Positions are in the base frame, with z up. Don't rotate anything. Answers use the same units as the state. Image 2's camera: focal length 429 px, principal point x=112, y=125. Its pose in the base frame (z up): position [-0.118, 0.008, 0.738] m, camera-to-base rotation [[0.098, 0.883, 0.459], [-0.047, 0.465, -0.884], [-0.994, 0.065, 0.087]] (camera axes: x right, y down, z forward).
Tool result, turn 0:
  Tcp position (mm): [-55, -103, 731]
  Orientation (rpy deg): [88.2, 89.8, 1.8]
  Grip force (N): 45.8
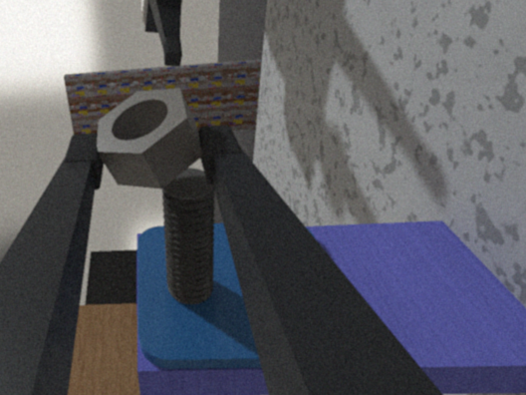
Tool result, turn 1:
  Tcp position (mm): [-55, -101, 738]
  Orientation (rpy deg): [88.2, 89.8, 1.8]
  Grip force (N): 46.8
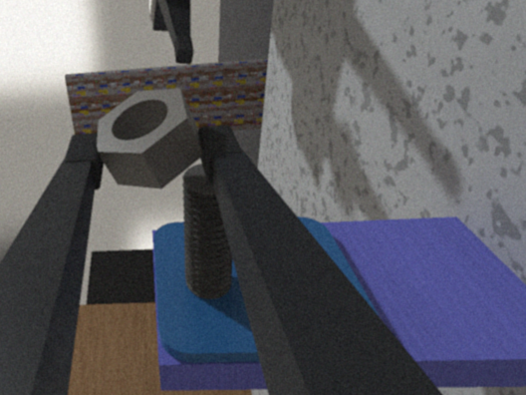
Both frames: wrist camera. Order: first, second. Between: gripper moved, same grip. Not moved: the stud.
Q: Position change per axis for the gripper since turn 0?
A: [0, 2, 7]
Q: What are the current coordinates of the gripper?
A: [-55, -101, 738]
